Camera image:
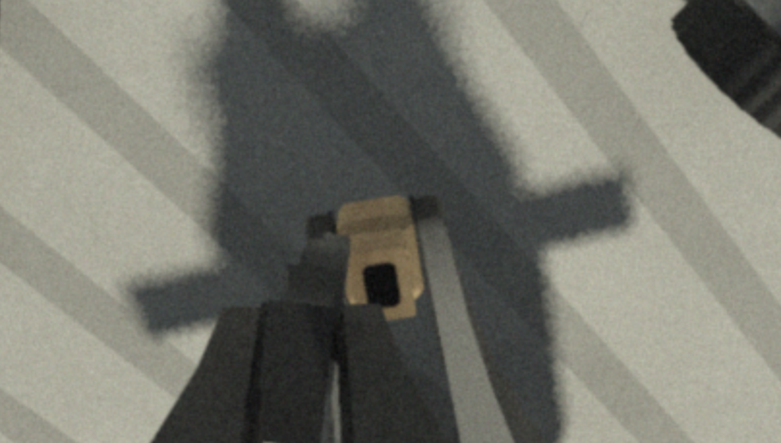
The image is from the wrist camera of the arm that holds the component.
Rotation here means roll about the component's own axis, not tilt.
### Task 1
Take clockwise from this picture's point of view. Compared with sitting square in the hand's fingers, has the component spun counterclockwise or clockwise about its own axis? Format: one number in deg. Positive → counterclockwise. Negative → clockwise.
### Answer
-8
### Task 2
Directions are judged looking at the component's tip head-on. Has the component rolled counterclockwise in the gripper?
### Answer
yes
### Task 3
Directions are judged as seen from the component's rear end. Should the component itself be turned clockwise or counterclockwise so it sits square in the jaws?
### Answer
counterclockwise
